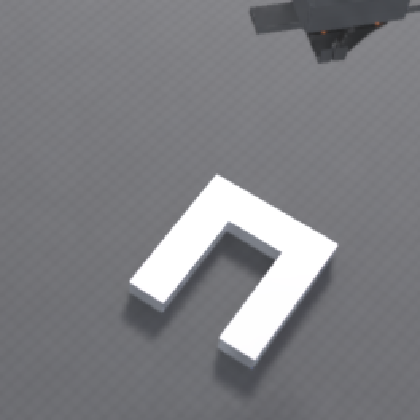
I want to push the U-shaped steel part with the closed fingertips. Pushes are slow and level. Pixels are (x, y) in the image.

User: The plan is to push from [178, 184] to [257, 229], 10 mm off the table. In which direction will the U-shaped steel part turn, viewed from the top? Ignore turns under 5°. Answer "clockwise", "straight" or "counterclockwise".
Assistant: clockwise
